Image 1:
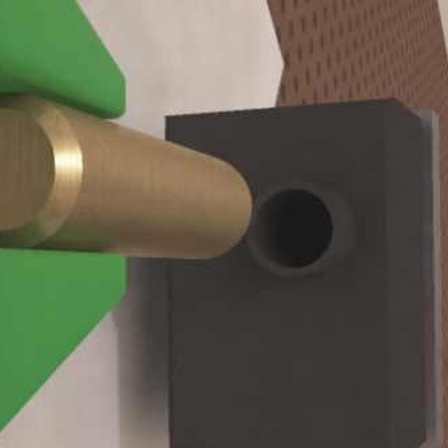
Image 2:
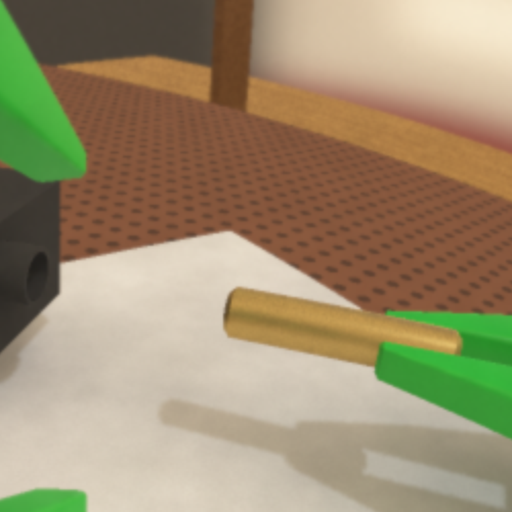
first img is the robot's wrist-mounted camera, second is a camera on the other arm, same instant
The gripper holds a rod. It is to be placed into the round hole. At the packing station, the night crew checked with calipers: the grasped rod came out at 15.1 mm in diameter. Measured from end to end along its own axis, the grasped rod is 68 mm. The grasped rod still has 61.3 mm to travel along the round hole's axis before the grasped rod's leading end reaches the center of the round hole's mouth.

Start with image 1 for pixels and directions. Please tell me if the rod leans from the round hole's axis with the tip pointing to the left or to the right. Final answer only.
left

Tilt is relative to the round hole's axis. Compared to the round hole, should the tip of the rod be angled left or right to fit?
Right.

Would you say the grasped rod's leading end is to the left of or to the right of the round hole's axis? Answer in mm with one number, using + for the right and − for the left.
2

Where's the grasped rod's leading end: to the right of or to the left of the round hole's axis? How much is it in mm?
2 mm right

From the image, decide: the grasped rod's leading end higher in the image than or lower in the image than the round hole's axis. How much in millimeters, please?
1 mm higher

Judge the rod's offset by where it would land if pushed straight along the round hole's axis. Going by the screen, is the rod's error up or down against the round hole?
The error is up on the screen.
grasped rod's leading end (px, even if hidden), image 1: (204,208)
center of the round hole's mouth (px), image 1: (292,228)
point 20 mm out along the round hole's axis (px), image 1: (265,225)
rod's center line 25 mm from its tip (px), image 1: (149,198)
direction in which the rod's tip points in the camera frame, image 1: [0.40, 0.00, 0.91]
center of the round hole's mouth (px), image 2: (37,276)
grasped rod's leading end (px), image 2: (227,310)
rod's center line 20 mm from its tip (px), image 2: (295,323)
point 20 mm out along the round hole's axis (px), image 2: (96,287)
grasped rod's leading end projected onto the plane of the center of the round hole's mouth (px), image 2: (35,271)
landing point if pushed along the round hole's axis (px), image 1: (303,222)

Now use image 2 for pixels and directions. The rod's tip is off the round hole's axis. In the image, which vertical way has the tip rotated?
Down

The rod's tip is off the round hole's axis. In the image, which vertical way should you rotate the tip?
Up

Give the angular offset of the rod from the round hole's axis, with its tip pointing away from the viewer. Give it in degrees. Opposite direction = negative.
1
